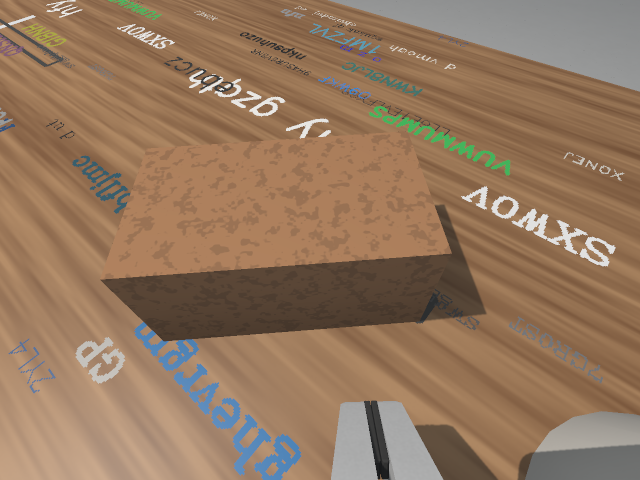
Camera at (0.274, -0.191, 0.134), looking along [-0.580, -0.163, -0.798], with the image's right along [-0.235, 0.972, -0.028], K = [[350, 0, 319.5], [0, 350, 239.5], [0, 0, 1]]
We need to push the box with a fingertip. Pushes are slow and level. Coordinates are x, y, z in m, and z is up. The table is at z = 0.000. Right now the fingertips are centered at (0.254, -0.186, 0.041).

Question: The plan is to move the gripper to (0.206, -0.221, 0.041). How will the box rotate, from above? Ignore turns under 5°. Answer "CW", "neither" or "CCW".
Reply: neither
